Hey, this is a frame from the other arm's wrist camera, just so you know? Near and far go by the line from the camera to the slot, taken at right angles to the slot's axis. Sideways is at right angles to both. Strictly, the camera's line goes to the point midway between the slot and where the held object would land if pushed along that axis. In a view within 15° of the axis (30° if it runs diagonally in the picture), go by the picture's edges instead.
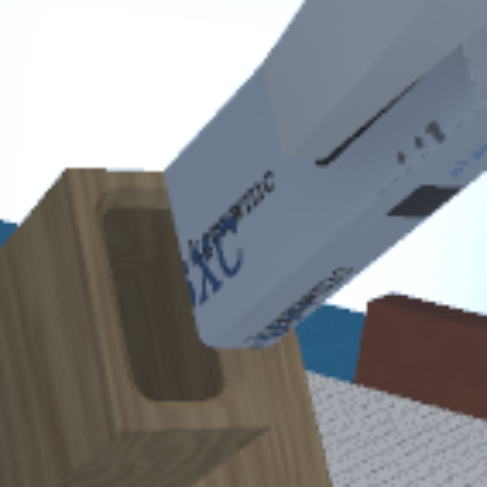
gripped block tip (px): (219, 254)
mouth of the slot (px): (169, 296)
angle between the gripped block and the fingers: 0.0 deg
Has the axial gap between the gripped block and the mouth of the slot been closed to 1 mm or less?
no
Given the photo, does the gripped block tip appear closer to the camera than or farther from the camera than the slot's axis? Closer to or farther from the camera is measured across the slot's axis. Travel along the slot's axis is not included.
farther
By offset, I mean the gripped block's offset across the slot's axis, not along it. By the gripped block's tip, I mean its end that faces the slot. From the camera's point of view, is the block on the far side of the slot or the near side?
The far side
